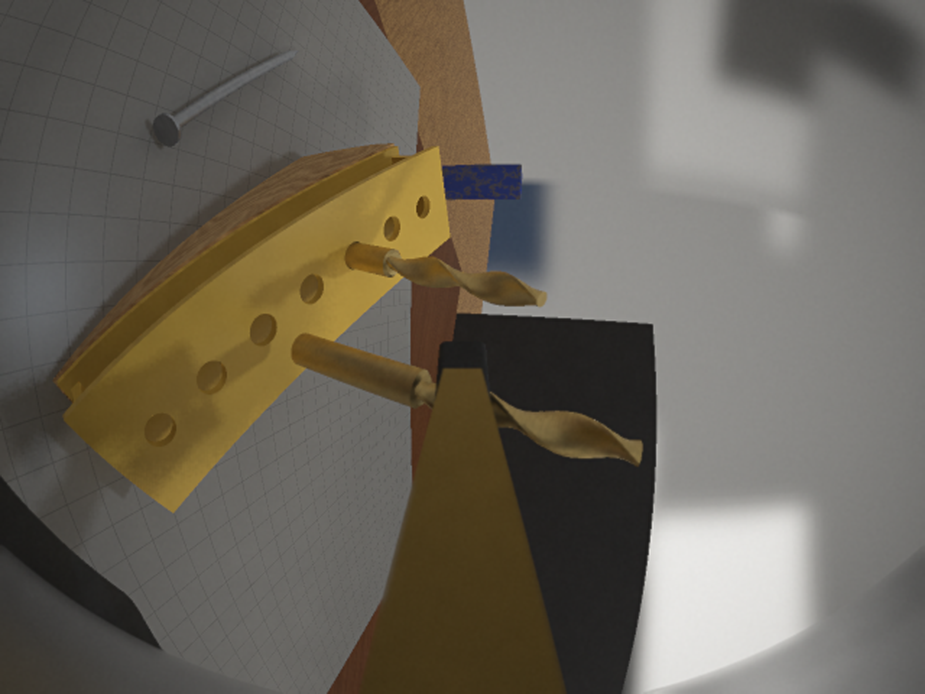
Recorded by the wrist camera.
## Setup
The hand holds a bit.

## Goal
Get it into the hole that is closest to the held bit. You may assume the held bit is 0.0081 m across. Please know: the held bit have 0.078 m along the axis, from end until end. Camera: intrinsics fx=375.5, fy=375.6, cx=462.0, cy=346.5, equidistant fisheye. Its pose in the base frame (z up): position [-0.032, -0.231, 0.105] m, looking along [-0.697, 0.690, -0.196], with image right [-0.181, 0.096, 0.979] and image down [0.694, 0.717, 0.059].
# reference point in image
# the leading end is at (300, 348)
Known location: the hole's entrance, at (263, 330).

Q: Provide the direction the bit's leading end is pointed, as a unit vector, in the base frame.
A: [-0.24, -0.02, -0.97]

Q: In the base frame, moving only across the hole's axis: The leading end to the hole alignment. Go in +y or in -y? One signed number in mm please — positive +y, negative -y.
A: -4.4

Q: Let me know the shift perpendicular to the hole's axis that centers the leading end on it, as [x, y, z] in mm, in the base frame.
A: [2.3, -4.4, -0.8]

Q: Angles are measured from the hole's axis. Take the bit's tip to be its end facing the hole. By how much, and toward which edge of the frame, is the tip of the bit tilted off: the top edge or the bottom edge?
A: 4° toward the bottom edge

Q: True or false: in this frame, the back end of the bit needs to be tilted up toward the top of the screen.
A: False

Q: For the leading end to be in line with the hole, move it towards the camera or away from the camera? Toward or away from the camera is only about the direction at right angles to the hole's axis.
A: towards

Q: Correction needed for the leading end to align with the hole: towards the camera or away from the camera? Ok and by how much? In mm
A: towards, 5.0 mm

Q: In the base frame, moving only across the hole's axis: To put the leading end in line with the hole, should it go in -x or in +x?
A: +x

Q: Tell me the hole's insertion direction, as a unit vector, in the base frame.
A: [-0.33, 0.00, -0.94]

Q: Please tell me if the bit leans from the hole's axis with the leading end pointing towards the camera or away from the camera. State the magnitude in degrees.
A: towards, 4 degrees

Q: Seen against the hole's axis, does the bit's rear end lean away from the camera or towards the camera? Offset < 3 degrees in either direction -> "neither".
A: away

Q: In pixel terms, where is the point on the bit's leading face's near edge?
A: (292, 344)

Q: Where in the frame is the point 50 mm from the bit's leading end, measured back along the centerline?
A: (494, 412)

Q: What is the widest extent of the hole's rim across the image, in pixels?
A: 34 px

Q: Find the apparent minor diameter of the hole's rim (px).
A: 26 px

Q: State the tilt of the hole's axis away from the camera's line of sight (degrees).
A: 36 degrees

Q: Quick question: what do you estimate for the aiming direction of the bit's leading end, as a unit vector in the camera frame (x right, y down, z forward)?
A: [-0.91, -0.24, 0.34]

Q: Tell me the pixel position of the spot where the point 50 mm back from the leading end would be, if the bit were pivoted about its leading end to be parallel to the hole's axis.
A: (483, 429)

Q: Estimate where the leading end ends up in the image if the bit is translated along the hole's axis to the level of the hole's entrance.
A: (277, 336)
